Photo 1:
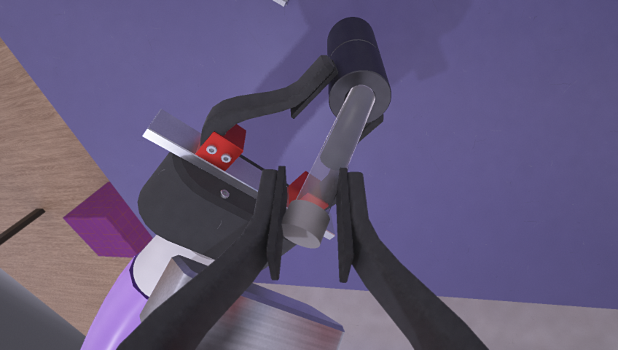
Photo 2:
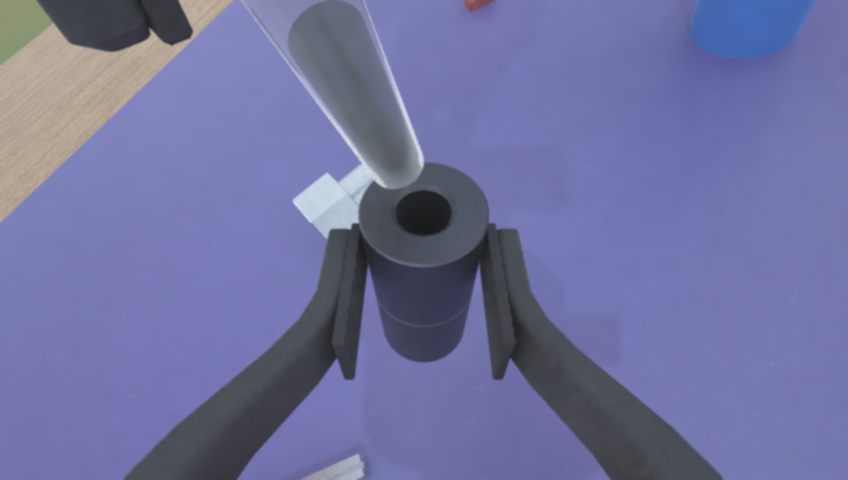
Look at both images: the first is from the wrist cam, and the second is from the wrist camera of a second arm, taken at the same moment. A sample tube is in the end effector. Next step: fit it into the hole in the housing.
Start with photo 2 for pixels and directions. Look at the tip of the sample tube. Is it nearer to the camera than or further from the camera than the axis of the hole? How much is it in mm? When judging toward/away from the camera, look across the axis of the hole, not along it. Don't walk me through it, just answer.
5.2 mm further
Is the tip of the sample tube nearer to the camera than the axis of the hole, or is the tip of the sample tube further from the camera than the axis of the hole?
further
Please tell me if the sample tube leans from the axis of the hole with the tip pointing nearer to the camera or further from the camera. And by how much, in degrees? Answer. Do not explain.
19° further
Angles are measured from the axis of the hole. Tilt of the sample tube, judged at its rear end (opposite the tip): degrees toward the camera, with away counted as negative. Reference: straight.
19°
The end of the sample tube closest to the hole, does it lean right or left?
It leans right.
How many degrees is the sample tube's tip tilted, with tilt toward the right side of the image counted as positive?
10°
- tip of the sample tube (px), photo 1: (362, 95)
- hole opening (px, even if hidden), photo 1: (359, 100)
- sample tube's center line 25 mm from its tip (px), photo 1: (343, 137)
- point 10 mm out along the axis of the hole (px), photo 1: (361, 113)
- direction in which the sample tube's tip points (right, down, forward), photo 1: [0.37, -0.76, 0.54]
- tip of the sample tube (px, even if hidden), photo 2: (397, 165)
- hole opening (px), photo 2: (423, 208)
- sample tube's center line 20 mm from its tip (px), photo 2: (368, 112)
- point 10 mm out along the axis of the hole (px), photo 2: (423, 176)
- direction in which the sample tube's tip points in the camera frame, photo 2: [0.16, 0.23, 0.96]
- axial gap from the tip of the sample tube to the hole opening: 7.9 mm
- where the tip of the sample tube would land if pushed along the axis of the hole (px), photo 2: (399, 190)
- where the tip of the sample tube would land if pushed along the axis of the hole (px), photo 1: (360, 85)
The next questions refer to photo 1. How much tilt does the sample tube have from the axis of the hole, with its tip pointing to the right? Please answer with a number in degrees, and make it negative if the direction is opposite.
22
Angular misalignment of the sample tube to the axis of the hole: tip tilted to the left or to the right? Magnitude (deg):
22° right
